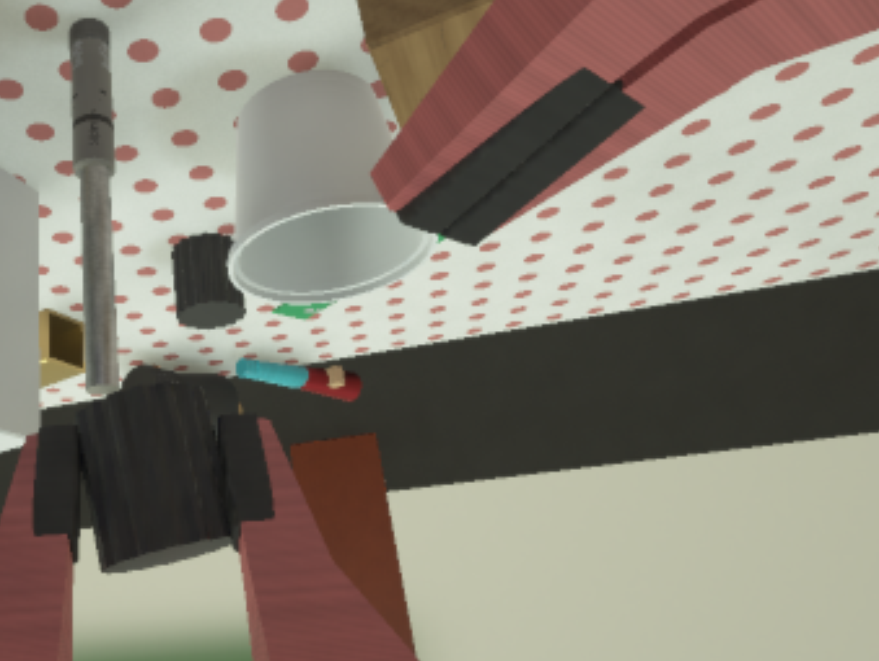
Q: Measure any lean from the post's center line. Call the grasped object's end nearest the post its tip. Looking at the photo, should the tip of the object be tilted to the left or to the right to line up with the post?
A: To the right.

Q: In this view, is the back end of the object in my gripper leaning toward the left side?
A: No

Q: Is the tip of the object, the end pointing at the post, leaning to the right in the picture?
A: No

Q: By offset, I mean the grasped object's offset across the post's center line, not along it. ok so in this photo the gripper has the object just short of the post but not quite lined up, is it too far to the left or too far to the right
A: too far to the right

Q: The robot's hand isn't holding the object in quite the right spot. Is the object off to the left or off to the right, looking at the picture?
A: It's off to the right.

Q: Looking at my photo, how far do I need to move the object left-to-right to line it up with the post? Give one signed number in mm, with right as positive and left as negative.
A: -5.6 mm

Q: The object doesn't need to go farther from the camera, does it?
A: Yes, it does.

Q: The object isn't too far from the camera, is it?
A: No, it isn't.

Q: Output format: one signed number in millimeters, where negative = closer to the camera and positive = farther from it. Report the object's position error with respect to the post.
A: -1.9
